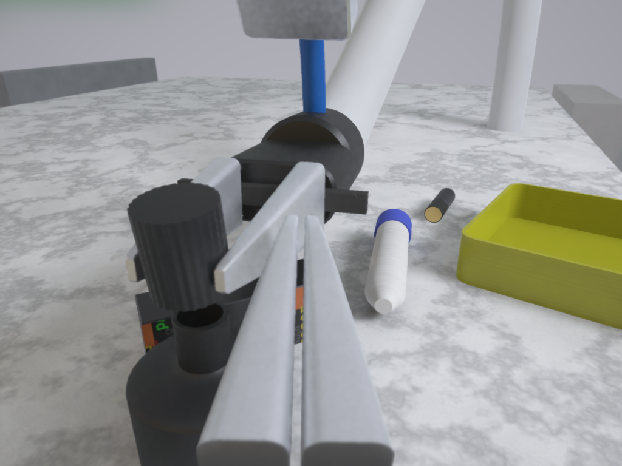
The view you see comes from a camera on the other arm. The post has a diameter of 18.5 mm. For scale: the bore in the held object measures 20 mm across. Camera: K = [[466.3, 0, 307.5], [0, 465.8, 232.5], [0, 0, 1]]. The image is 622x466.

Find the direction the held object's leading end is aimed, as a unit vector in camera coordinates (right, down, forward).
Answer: [0.04, 0.86, 0.52]
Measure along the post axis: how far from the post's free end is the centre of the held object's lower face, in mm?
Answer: 13.0 mm
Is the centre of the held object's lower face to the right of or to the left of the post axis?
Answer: left
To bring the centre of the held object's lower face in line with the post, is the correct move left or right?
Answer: right
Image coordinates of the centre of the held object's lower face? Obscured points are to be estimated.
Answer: (191, 284)
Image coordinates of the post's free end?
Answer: (200, 314)
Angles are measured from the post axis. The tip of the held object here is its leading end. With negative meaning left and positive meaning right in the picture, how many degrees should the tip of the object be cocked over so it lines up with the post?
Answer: -3.7°
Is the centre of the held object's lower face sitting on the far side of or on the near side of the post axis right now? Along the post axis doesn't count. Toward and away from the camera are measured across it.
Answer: near side
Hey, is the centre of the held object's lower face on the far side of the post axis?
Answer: no
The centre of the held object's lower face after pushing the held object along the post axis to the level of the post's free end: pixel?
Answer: (196, 319)
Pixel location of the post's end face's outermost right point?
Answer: (228, 309)
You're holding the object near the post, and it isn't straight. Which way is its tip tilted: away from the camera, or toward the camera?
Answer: away
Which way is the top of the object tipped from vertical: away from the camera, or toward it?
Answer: toward
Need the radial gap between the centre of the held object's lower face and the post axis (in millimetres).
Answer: 3.1 mm
